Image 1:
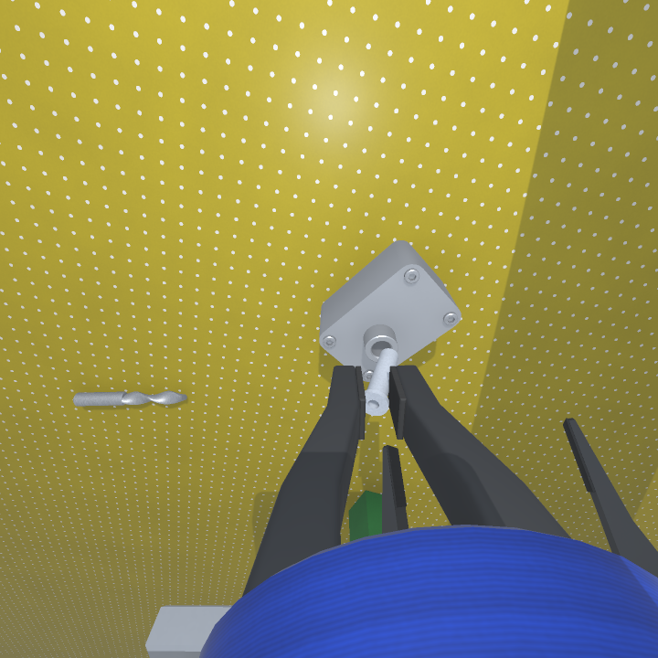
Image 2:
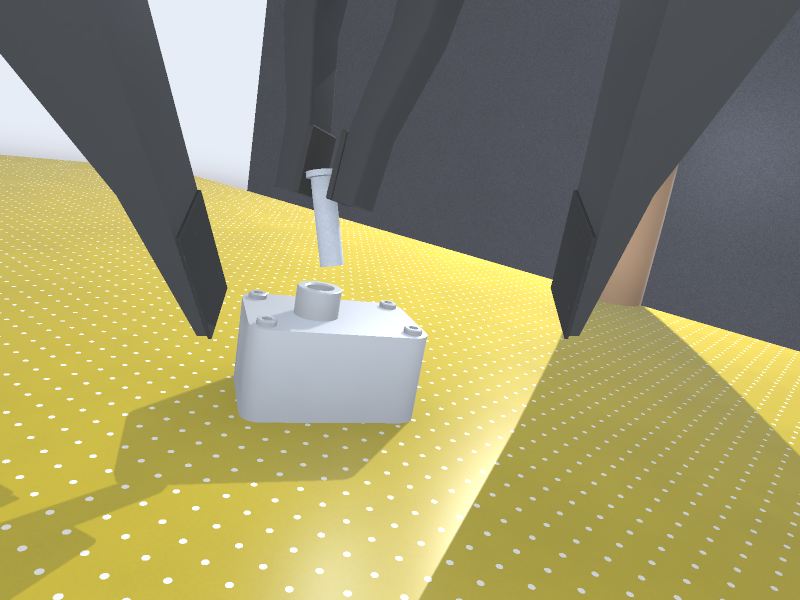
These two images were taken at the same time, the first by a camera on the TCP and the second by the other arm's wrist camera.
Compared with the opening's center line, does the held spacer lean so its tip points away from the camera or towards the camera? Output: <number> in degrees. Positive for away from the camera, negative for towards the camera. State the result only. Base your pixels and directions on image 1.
6
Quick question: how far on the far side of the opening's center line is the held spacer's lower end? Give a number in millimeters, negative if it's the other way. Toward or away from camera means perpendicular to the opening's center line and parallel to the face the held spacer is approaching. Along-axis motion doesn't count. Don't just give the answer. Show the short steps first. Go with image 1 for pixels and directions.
Image 1: tip at (389, 356), opening at (381, 350)
Image 2: tip at (332, 266), opening at (319, 286)
Let g be the gap along the axis, d the offset away from image 1's camera, and s the offset to the right in image 1
s ≈ 2.8 mm
In image 1 it looks 3.3 mm out along the axis: 0.6 g + 0.8 d - 0.01 s = 3.3
In image 2 it looks 7.6 mm out along the axis: 0.97 g - 0.23 d - 0.07 s = 7.6
Solving: g = 7.7 mm, d = -1.6 mm
=> -1.6
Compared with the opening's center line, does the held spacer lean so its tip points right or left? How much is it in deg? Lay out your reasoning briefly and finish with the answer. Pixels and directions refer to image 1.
Tip at (389, 356)
30 mm back along its center line: (374, 400)
If it were straight, that would be at (399, 405)
The difference has a component of 23.6 px left
At about 2.72 px/mm, that's 23.6 / 2.72 = 8.7 mm
Its tail end leans asin(8.7 / 30) = 17° that way, so its tip points right
=> 17 degrees right
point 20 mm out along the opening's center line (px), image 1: (387, 378)
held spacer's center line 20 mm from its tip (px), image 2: (325, 207)
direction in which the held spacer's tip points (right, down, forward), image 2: [0.10, 0.99, 0.09]
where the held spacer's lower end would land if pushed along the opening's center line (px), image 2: (329, 287)
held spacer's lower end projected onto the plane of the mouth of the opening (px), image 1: (387, 346)
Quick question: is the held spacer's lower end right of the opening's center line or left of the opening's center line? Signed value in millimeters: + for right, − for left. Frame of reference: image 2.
3.2
